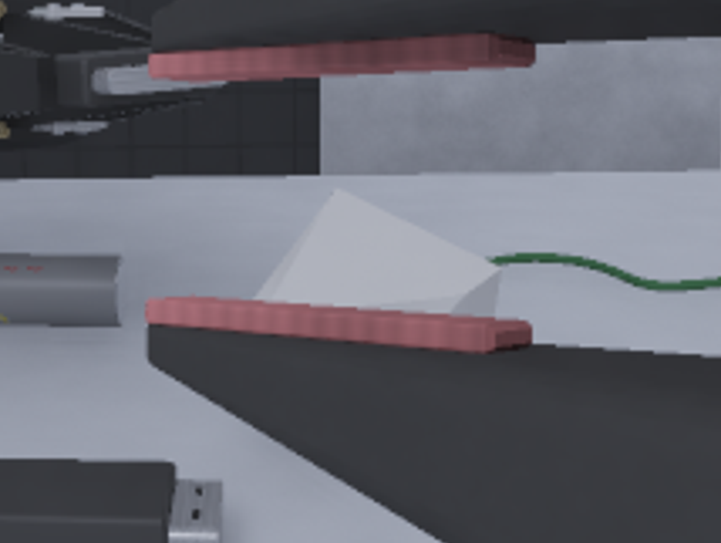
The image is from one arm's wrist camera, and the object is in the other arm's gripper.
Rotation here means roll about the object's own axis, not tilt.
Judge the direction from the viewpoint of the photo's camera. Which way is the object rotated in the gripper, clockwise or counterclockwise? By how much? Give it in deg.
2° counterclockwise
